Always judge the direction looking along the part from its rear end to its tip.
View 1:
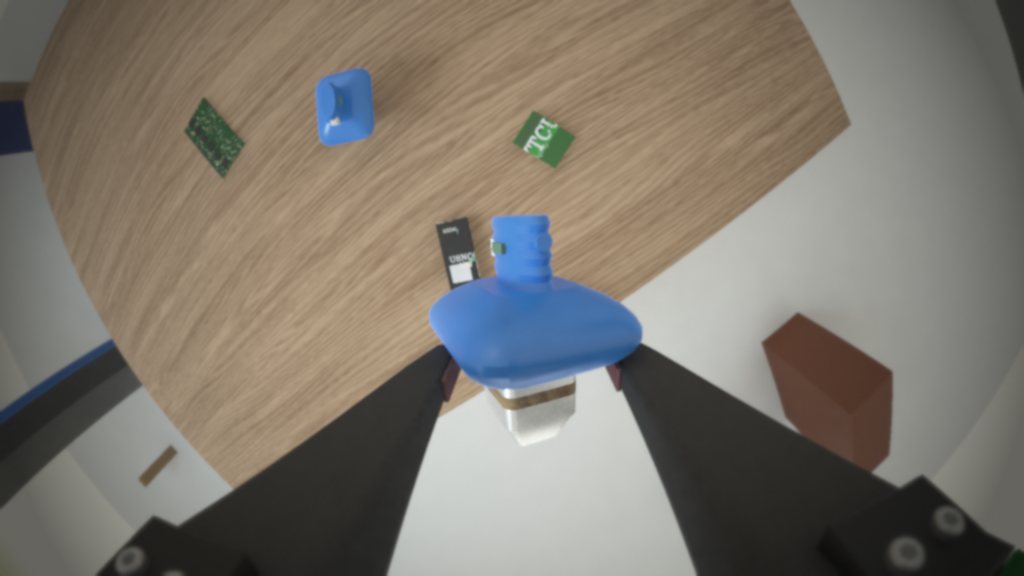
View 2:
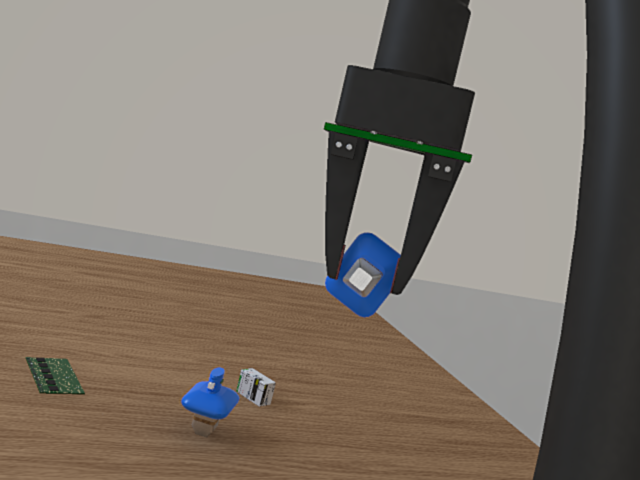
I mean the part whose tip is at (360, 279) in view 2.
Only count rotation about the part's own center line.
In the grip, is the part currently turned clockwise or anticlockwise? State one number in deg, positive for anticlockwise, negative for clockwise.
24

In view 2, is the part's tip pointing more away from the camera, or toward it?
Toward

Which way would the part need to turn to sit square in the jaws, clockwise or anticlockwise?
Clockwise

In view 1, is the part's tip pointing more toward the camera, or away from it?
Away
